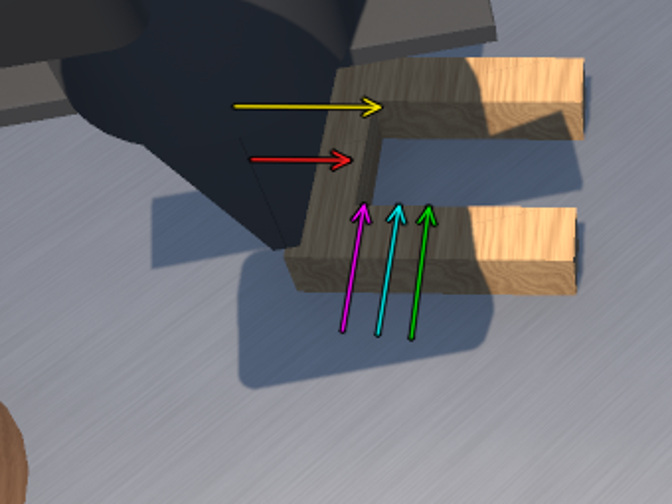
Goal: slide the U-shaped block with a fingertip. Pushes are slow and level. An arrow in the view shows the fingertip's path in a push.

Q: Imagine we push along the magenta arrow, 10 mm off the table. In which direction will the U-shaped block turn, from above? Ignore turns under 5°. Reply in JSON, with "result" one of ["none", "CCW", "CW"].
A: {"result": "CW"}
